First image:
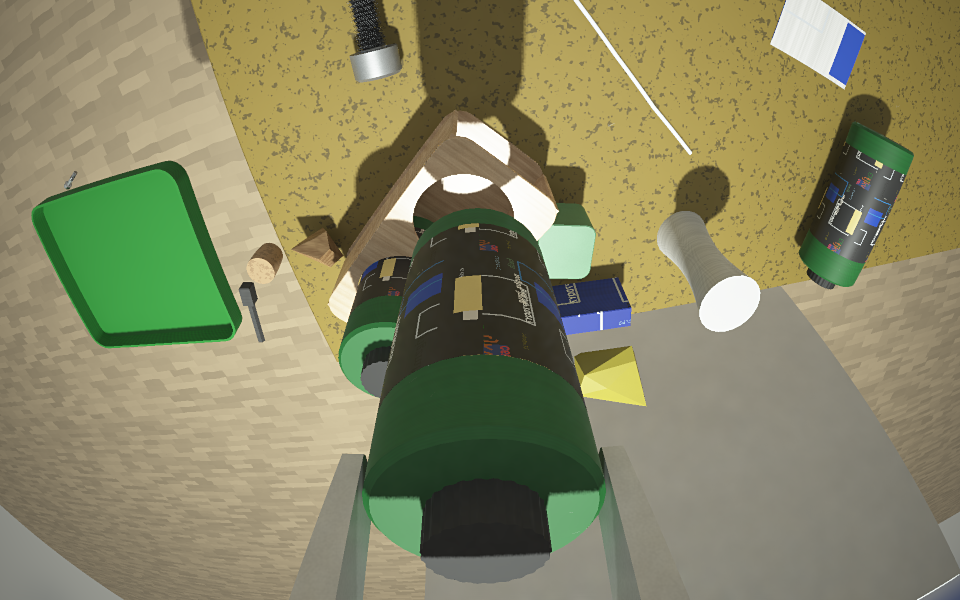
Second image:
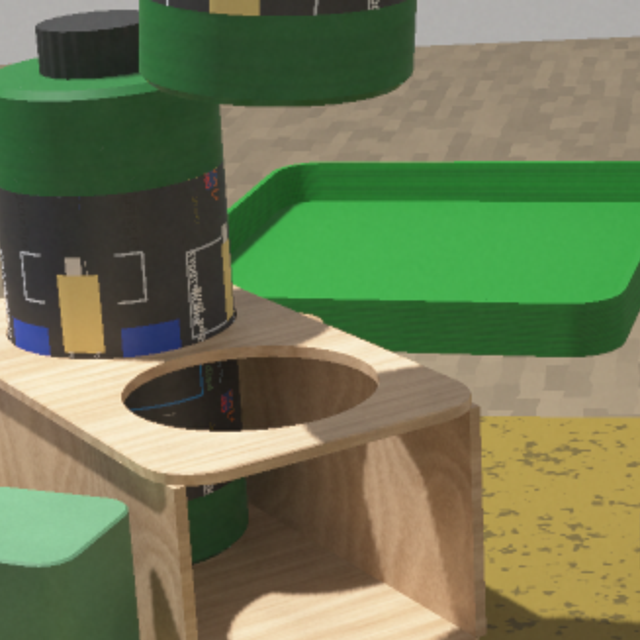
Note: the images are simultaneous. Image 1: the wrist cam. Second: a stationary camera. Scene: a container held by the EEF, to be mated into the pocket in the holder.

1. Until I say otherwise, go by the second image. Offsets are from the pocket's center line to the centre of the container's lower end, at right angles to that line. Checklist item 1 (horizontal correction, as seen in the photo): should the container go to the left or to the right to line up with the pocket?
Left
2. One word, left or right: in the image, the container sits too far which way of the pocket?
right
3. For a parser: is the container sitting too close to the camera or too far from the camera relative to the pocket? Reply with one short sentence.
It is too close to the camera.
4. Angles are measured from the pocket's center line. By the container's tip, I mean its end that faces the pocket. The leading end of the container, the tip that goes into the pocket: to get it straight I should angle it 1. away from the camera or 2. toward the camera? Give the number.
2
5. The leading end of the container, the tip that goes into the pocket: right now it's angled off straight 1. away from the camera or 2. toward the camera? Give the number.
1
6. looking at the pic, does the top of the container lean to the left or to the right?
right
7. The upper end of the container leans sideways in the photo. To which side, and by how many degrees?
Right, 5°
